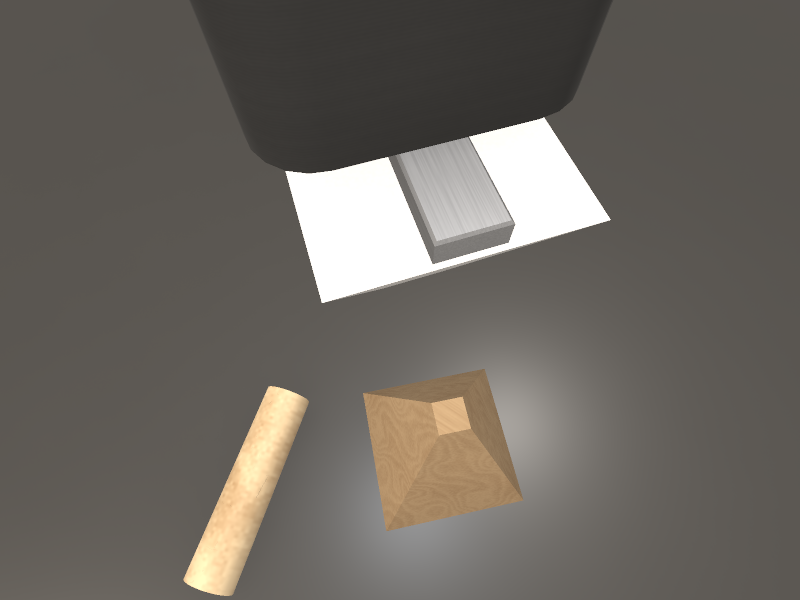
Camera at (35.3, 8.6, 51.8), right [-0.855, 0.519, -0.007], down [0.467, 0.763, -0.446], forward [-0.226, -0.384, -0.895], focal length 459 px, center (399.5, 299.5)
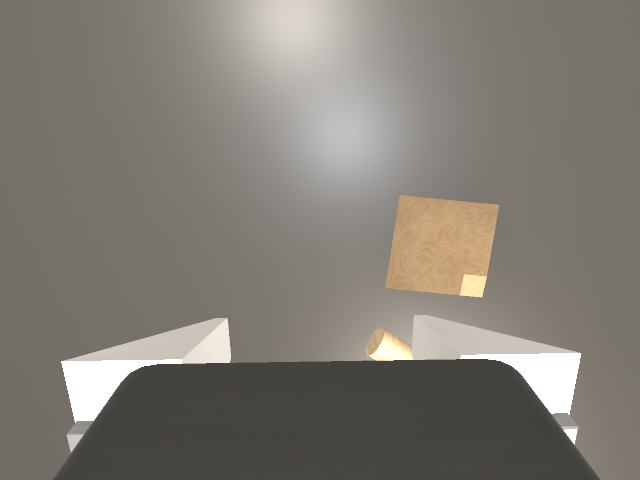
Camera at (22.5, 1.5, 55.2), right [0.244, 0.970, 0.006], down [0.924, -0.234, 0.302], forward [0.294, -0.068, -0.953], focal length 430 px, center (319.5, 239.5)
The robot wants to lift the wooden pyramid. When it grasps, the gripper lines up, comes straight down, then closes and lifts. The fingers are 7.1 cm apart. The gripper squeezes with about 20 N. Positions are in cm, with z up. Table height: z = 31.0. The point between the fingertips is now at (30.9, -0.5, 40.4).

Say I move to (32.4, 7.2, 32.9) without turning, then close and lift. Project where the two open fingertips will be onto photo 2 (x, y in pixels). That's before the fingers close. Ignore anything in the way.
(397, 260) and (526, 258)

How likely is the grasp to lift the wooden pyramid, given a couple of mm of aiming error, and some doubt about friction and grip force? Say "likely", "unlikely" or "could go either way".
likely

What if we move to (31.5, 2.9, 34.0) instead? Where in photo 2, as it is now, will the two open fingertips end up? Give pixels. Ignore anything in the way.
(317, 270) and (452, 267)

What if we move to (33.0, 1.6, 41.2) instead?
(295, 383) and (481, 380)

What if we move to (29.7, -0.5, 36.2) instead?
(238, 269) and (389, 266)

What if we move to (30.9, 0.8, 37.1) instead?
(269, 294) and (424, 291)

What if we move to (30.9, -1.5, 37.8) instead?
(218, 311) and (377, 309)

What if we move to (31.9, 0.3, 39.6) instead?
(259, 343) and (432, 340)

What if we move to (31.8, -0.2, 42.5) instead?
(233, 389) and (437, 386)
